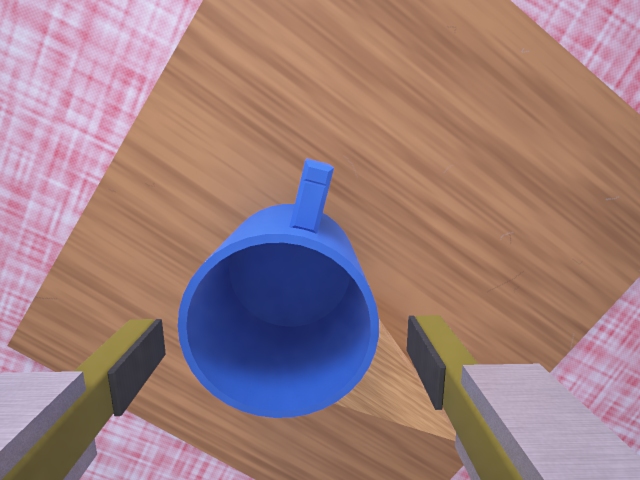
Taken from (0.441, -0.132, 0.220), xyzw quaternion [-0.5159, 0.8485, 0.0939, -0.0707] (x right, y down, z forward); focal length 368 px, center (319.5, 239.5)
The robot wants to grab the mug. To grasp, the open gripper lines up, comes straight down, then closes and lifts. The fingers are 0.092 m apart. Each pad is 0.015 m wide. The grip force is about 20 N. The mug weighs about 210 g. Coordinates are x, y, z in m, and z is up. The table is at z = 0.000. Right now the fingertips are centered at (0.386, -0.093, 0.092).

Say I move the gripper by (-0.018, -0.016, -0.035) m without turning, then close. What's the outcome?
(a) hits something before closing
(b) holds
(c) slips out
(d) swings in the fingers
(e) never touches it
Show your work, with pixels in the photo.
Open fingertips: (242, 316) and (434, 314)
Their height above the table: 0.057 m
Way in: clear.
The fingers overlap it by 0.026 m from their tips.
Width at the pads: 0.005 m
Once gripped, the pads press on it head-on.
Weight: about 210 g
Center of mass: (289, 278), 0.039 m horizontally from the middle of where it's gripped
The pads can hold that.
Answer: b
